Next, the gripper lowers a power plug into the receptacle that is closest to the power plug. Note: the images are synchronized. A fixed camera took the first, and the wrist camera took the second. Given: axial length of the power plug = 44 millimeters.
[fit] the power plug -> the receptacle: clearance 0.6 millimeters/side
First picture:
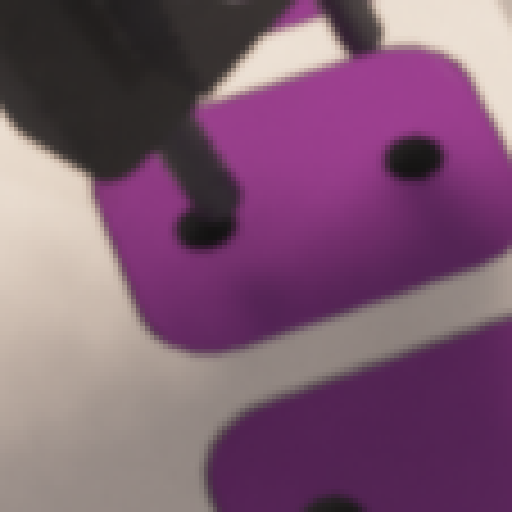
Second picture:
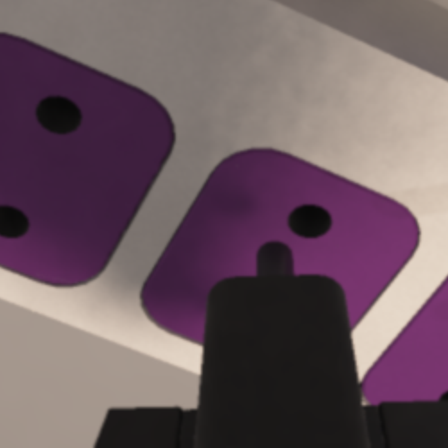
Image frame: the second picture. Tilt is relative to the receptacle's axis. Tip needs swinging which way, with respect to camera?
Toward the camera.
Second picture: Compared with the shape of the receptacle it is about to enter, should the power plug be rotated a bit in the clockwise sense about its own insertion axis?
Yes
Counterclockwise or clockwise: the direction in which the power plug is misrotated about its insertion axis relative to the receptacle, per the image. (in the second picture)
counterclockwise
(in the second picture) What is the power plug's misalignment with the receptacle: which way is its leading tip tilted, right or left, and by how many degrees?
Left, 2 degrees
